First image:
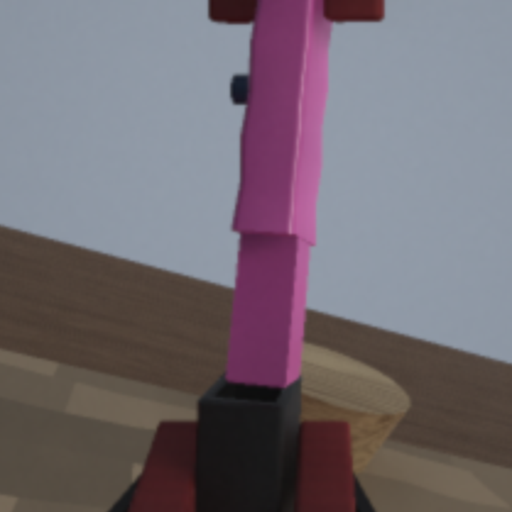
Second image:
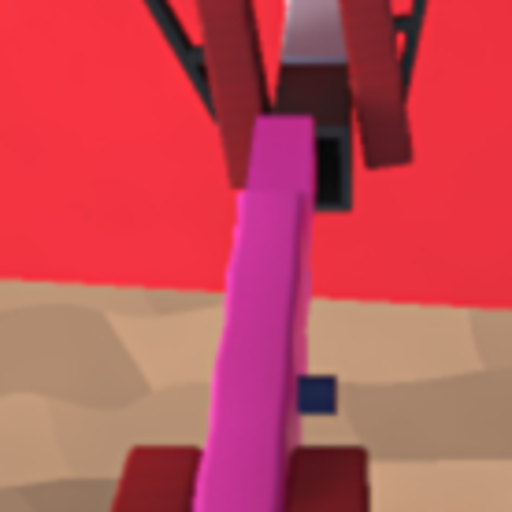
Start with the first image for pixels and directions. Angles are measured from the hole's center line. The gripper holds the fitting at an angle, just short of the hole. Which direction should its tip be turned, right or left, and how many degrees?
Right, 3 degrees
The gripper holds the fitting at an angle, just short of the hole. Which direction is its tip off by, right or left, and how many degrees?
Left, 3 degrees
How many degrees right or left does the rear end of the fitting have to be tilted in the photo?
3° left.
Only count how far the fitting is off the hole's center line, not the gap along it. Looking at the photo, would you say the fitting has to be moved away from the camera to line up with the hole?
Yes
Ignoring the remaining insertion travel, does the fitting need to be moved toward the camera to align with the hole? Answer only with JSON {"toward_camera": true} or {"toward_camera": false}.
{"toward_camera": false}
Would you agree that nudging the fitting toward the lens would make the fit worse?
Yes
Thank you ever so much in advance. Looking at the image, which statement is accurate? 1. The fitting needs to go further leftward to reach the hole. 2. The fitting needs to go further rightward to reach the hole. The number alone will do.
1
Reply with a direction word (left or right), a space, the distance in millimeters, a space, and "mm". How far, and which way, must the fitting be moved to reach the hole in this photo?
left 1.4 mm
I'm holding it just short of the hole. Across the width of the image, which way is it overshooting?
To the right.
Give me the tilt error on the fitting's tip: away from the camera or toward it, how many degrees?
Toward the camera, 10°
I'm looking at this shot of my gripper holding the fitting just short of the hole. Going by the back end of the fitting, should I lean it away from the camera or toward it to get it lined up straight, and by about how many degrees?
Toward the camera, 10°
